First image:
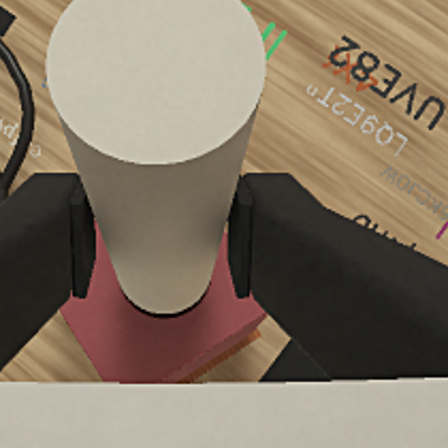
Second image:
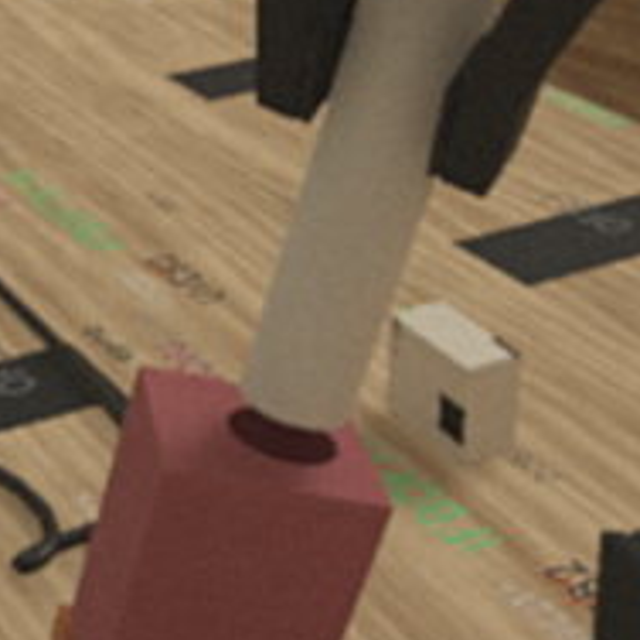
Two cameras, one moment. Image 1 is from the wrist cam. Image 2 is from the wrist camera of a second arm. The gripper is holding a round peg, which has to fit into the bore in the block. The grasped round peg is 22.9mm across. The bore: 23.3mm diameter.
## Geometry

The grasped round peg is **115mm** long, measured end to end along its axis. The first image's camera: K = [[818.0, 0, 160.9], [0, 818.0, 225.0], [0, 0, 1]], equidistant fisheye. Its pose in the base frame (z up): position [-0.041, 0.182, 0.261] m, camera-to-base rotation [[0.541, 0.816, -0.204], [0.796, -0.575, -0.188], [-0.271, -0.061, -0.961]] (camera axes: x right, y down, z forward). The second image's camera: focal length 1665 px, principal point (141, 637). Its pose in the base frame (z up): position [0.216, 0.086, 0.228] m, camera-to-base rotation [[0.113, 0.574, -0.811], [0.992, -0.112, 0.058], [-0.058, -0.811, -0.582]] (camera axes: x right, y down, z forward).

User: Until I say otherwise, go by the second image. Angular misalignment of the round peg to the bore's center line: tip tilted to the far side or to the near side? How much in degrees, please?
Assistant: 0°
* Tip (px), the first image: (164, 266)
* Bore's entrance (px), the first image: (164, 272)
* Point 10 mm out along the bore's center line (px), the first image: (164, 264)
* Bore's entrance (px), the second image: (282, 435)
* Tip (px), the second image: (294, 400)
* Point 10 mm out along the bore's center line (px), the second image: (297, 390)
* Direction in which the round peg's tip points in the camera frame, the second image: [-0.25, 0.81, 0.54]
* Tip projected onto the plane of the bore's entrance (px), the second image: (282, 435)
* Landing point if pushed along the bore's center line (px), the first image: (164, 272)
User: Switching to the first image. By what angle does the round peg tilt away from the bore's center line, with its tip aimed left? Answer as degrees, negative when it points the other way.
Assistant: 0
